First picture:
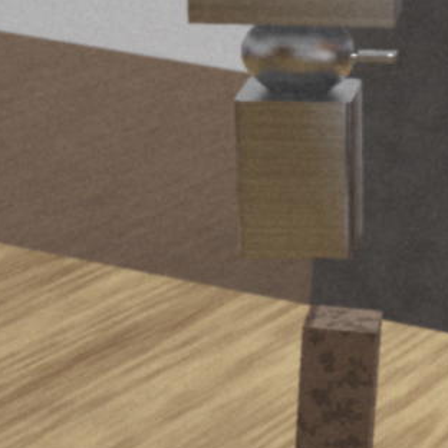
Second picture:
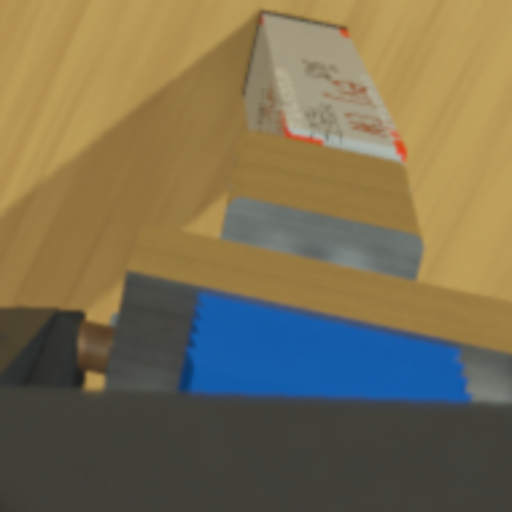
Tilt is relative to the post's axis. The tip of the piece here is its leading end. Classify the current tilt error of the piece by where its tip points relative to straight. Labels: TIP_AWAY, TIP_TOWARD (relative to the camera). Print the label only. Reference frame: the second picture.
TIP_AWAY
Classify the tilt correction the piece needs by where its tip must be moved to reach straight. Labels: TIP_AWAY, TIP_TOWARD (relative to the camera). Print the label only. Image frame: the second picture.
TIP_TOWARD
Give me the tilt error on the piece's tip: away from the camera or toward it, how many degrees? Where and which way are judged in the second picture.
Away from the camera, 1.7°
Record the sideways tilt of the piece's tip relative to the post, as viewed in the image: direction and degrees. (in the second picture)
Right, 3.9°
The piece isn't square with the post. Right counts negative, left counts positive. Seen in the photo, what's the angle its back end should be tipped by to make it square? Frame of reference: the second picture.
-3.9°
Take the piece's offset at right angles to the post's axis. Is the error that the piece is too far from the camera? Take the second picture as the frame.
No
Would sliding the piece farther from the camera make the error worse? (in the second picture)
No
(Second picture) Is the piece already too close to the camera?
Yes
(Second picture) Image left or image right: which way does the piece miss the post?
Image left
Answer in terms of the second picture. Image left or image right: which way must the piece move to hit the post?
Image right
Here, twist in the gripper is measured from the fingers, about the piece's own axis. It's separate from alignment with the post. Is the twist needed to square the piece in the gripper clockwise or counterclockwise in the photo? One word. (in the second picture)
counterclockwise
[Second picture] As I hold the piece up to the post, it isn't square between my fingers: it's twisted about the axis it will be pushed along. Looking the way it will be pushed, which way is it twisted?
Clockwise
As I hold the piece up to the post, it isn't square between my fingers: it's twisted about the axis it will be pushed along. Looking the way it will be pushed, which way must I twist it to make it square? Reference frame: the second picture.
Counterclockwise
